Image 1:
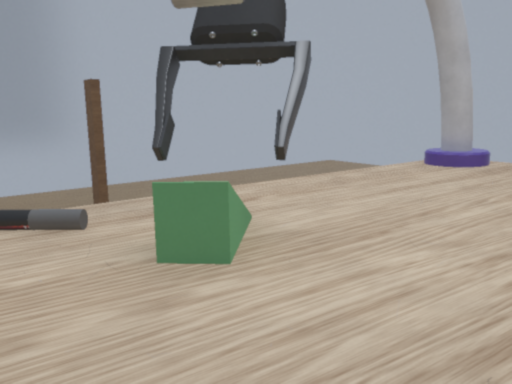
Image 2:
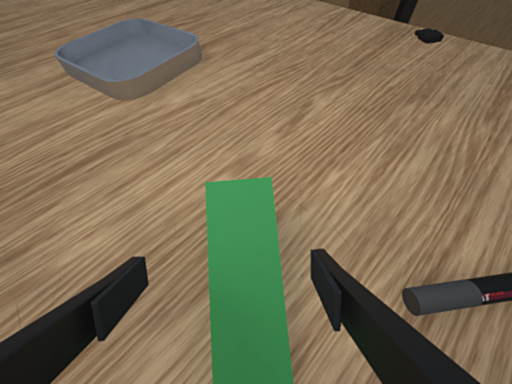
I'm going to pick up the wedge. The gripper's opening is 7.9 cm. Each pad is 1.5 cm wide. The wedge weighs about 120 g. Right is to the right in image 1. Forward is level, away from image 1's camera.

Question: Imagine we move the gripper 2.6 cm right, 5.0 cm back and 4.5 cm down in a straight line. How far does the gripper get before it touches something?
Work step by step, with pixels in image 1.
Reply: Path of the gripper's tip: (218, 153) to (257, 234)
Height above the table: 5.9 cm to 1.4 cm
After 3.6 cm, a finger hits the wedge at (176, 197).
Answer: About 3.6 cm
